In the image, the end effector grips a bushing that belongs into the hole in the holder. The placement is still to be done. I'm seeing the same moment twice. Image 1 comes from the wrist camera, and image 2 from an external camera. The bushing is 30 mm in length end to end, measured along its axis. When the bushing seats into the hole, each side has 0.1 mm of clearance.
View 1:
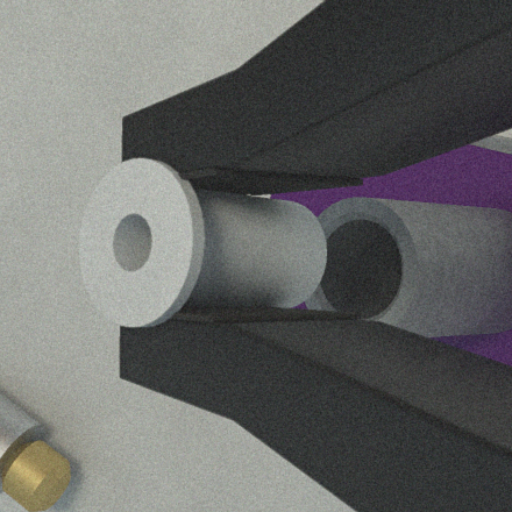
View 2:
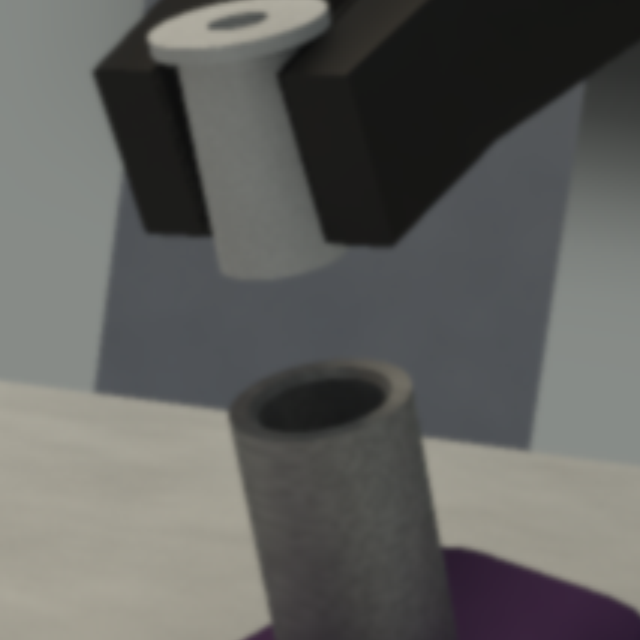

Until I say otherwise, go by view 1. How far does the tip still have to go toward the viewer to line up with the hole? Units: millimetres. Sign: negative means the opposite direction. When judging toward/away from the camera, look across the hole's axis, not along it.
-1.3
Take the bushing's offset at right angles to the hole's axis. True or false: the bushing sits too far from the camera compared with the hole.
False
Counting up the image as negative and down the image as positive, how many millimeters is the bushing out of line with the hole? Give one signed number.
-2.0 mm
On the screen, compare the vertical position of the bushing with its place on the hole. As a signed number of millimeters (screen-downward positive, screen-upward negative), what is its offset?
-2.0 mm
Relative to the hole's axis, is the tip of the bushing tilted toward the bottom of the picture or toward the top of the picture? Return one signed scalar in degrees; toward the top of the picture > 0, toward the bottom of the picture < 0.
-2.1
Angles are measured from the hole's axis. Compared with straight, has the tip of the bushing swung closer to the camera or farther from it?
farther
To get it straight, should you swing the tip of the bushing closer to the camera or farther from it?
closer
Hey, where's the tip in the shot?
(282, 254)
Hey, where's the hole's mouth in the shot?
(354, 269)
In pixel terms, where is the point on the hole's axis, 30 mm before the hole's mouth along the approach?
(219, 267)
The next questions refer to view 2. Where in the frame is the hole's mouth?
(319, 399)
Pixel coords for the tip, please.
(284, 256)
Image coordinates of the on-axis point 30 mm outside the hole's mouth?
(275, 172)
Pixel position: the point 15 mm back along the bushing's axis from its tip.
(261, 138)
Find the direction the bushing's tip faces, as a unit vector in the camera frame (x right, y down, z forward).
[0.16, 0.92, 0.37]
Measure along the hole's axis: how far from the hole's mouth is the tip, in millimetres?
18.5 mm
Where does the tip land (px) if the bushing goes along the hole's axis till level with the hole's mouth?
(311, 393)
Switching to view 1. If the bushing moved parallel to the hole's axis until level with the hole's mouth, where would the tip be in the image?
(361, 256)
